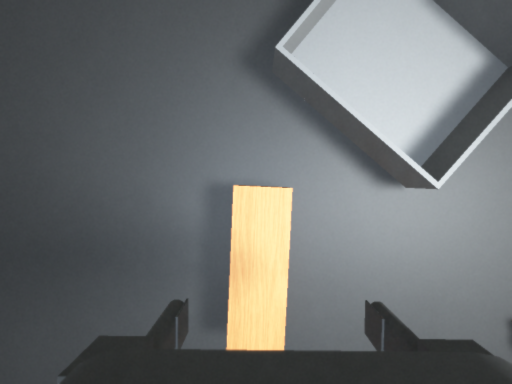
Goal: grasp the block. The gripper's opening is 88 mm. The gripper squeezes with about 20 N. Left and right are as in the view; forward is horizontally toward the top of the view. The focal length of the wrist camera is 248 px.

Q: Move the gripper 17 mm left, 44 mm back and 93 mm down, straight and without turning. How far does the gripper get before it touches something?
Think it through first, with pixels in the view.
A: Path of the gripper's tip: (276, 315) to (249, 307)
Height above the table: 119 mm to 26 mm
Nothing is in the way.
Answer: All the way

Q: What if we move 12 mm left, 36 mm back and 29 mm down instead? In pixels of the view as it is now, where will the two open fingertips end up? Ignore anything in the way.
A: (183, 346) and (324, 348)

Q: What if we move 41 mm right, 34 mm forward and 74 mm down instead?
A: (265, 222) and (376, 223)
